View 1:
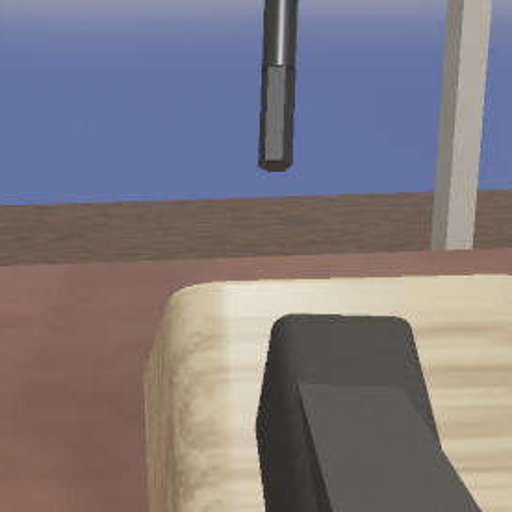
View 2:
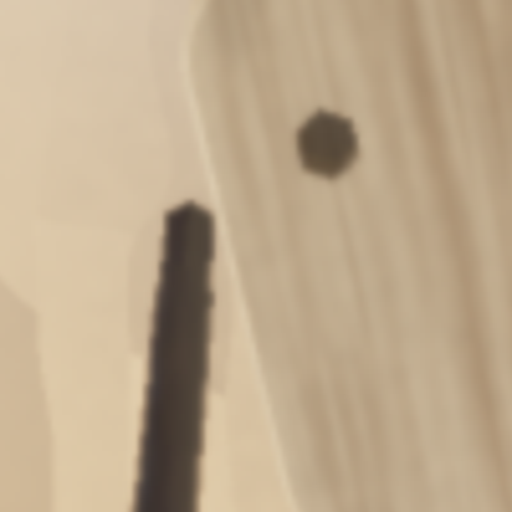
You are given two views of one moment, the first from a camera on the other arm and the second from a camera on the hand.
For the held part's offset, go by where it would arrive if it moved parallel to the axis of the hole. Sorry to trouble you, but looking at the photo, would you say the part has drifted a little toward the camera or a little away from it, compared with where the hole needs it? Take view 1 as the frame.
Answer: toward

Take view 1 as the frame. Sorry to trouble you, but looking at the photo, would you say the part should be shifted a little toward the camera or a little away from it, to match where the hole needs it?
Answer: away

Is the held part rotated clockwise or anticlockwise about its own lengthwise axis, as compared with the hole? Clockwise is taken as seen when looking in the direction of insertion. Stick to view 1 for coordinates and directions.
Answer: Clockwise

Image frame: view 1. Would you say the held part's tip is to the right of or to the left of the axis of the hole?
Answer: Right

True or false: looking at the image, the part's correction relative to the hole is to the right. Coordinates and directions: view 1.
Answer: False
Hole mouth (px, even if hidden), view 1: [271, 299]
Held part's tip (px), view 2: [190, 226]
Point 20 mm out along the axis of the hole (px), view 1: [260, 114]
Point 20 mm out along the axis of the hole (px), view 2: [317, 245]

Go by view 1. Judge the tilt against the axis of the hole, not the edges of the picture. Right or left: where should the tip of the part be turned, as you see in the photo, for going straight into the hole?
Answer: right

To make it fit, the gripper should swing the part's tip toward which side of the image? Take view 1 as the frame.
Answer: Right
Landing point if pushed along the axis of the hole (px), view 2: [202, 171]
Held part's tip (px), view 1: [275, 167]
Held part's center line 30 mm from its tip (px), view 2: [170, 456]
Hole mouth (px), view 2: [328, 145]
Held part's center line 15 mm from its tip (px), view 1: [280, 25]
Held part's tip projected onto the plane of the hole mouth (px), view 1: [281, 278]
